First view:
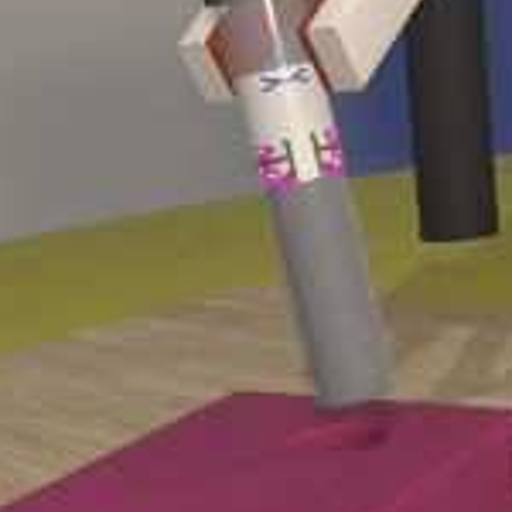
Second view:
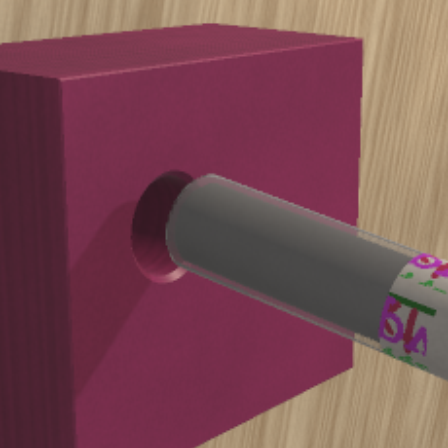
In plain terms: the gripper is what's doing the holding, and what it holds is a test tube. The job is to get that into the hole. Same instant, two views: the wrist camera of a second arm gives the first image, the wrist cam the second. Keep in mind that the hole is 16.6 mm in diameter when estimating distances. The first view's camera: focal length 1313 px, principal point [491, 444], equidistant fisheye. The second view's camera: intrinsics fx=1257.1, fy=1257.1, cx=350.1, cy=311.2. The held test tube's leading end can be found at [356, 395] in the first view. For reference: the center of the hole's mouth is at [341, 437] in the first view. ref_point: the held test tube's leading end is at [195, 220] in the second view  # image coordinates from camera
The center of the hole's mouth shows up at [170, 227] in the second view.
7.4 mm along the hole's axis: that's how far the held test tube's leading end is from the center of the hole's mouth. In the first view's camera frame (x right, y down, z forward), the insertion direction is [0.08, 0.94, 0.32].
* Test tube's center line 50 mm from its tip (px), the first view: [288, 125]
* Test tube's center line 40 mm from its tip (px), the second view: [409, 305]
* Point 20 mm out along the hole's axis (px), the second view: [268, 247]
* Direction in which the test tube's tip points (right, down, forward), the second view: [-0.82, -0.34, 0.46]
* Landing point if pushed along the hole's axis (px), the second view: [159, 212]
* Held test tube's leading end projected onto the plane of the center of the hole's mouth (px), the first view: [361, 434]
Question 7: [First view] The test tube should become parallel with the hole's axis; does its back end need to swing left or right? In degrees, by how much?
Right, 8°
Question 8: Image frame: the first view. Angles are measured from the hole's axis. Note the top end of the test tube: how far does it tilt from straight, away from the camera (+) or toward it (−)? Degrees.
5°
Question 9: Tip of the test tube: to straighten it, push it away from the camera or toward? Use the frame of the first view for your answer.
Away
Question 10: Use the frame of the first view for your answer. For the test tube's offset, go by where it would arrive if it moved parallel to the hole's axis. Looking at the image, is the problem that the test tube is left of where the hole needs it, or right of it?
It's right of it.
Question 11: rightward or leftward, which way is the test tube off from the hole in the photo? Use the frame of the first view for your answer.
rightward
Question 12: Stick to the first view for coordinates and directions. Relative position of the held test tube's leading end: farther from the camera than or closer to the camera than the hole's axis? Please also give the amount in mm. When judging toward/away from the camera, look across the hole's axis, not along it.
Farther, 0.4 mm
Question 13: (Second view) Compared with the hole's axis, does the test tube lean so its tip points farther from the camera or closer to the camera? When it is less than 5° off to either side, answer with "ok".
ok
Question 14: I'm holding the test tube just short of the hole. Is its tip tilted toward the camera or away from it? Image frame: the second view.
Toward the camera.
